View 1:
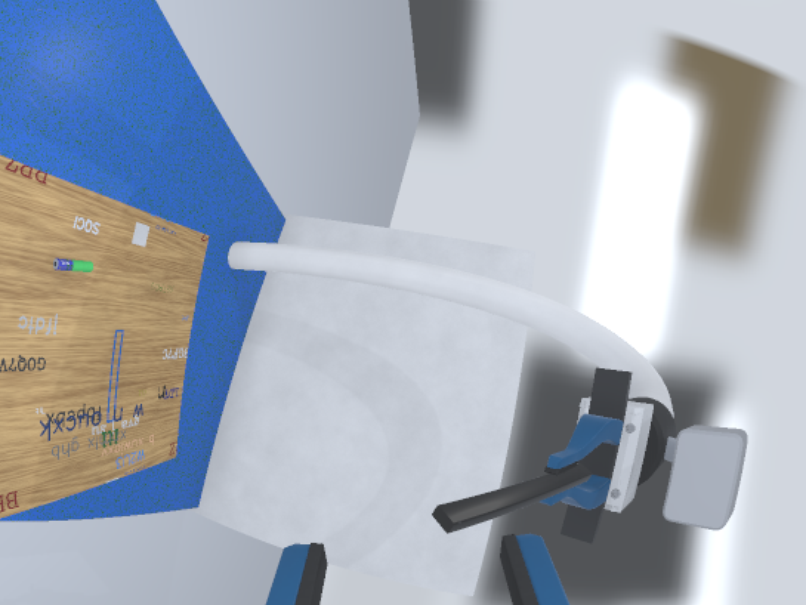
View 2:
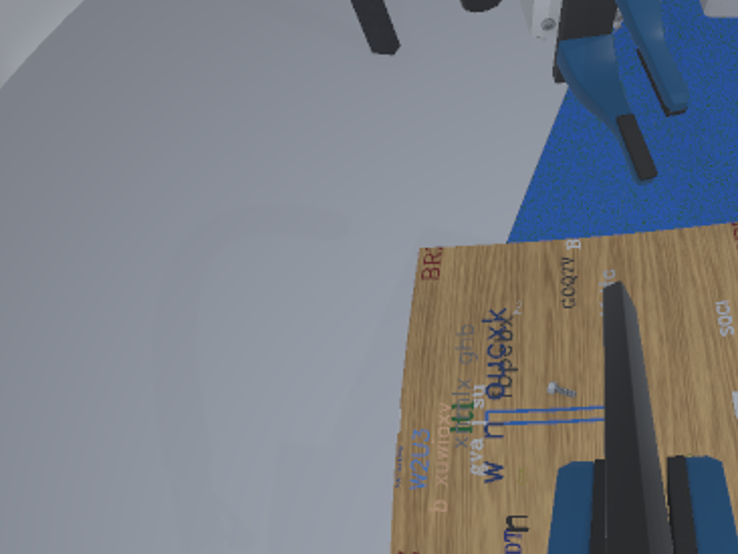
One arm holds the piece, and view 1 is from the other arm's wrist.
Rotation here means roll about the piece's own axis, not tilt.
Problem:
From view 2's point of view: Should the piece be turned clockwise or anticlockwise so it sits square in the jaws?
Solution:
Clockwise
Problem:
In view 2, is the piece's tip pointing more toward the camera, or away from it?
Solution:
Away
